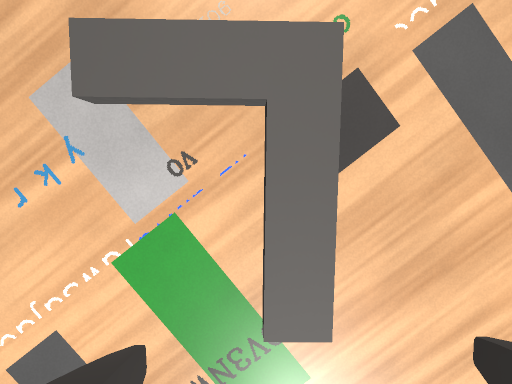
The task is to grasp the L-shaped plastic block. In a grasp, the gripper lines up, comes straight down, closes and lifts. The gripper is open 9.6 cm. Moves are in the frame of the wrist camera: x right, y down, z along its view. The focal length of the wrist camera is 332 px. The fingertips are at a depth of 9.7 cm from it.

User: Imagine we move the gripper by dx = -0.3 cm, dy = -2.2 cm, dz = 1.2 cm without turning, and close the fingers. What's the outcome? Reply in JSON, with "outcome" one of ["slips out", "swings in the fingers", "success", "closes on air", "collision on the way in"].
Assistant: {"outcome": "success"}
